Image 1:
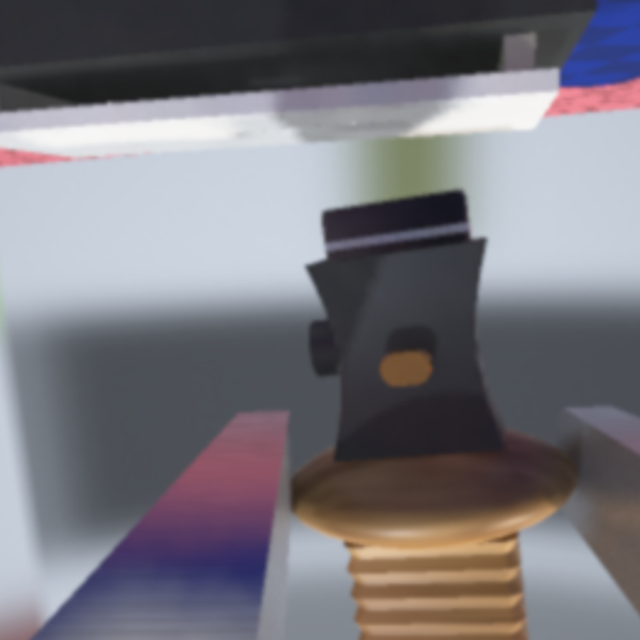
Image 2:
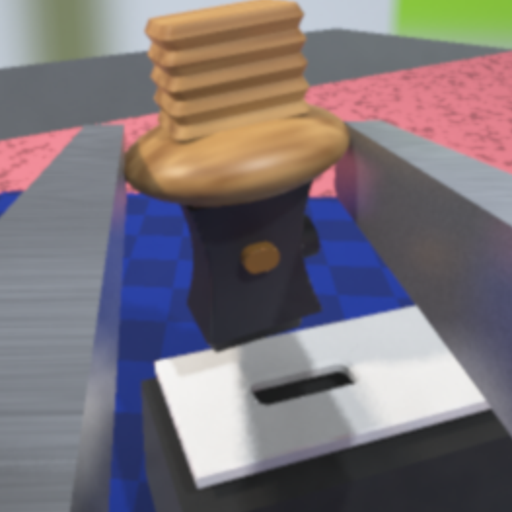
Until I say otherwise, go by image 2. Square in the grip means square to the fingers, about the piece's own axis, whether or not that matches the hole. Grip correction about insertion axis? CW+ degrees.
+13.0°
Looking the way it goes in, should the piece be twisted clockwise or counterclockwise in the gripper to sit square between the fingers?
It should be twisted clockwise in the gripper.
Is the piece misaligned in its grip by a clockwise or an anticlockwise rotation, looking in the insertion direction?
Anticlockwise
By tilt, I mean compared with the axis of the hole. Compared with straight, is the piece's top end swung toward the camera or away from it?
The top end is swung toward the camera.
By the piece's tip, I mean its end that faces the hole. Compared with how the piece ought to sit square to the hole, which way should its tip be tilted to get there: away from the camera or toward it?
Toward it
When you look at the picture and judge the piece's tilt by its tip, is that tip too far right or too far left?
The tip is too far right.
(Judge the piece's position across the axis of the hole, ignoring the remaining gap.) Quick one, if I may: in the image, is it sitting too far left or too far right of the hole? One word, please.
left
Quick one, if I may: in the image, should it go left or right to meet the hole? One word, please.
right
